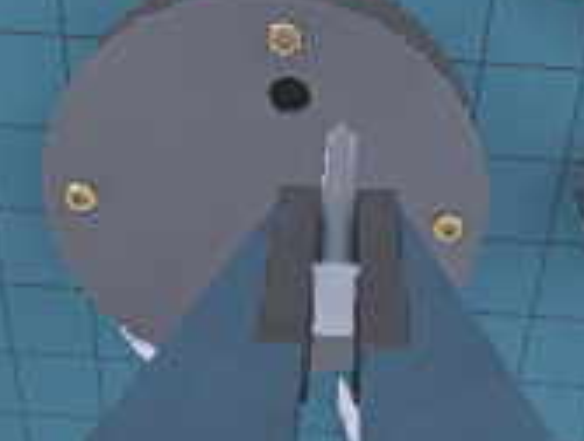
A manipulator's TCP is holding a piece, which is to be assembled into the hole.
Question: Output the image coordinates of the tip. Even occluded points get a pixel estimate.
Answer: (342, 123)
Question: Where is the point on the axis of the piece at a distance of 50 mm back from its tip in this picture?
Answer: (335, 282)
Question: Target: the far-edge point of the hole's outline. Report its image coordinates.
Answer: (287, 115)
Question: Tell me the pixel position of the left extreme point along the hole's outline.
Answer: (268, 94)
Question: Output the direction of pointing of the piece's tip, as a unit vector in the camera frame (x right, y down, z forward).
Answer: [0.02, -0.46, 0.89]
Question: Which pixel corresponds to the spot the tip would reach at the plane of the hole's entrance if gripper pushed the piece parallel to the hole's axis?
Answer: (342, 109)
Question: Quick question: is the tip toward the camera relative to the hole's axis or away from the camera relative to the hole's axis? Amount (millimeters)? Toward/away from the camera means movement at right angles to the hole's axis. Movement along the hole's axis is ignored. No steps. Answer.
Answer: Away, 1.5 mm
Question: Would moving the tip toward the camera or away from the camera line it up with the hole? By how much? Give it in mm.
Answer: Toward, 1.5 mm
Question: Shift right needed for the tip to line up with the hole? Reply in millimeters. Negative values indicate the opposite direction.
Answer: -10.0
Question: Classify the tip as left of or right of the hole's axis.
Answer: Right
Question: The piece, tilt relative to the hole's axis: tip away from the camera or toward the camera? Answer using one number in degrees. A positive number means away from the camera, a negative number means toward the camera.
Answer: +2
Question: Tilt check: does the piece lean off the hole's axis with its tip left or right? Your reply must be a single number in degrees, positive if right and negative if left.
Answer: 0
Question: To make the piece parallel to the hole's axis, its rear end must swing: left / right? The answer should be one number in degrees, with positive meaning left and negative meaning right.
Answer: 0
